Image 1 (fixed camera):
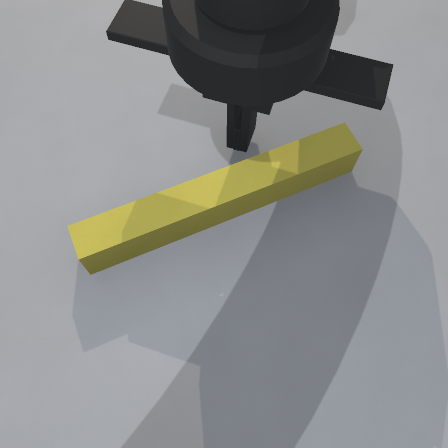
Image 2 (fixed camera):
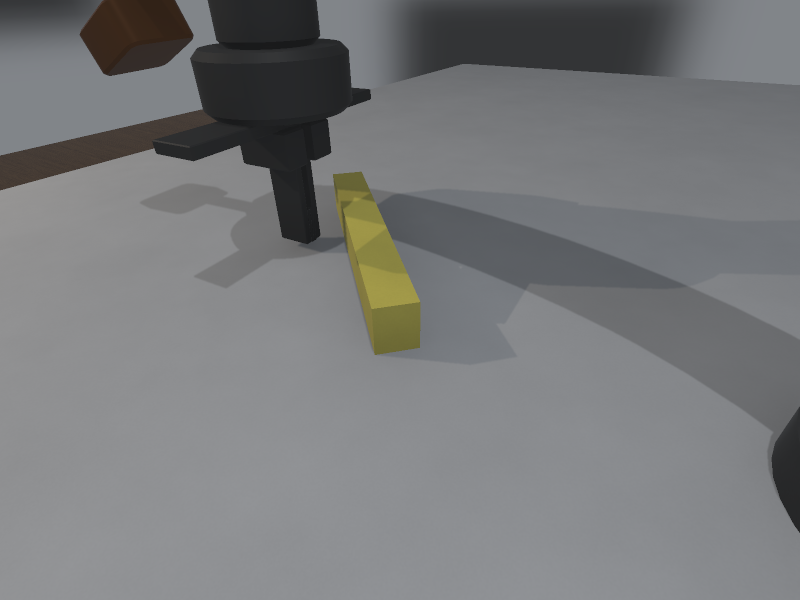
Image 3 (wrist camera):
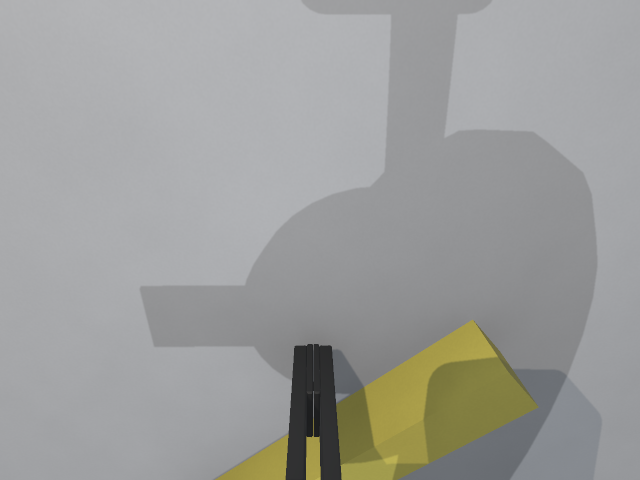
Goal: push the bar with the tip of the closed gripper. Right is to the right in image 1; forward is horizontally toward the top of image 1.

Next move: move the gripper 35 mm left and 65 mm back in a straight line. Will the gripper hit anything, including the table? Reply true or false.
true
